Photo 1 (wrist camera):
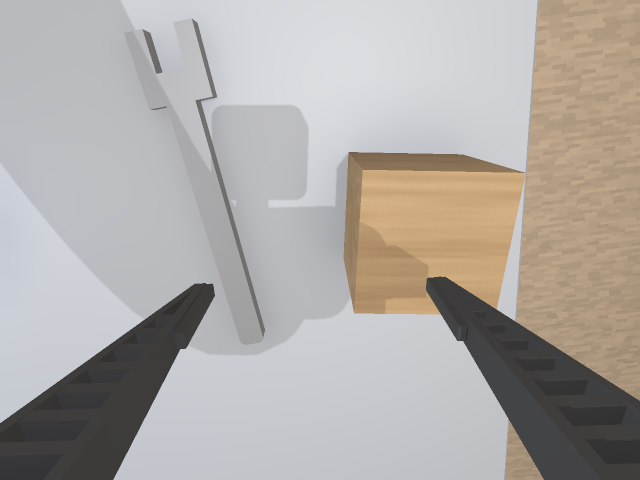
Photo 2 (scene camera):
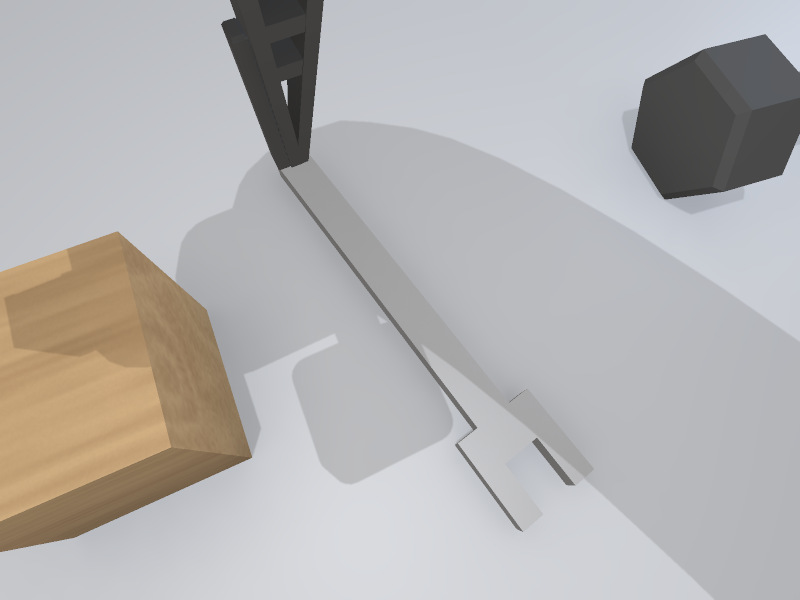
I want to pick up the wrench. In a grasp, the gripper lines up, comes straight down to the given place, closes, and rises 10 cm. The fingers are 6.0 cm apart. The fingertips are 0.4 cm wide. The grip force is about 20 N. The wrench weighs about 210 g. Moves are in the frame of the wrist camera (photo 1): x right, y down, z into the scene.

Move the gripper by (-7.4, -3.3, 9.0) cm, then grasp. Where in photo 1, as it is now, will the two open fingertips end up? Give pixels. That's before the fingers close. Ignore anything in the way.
(125, 204) and (237, 201)

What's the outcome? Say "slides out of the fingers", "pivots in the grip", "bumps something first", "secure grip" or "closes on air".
closes on air
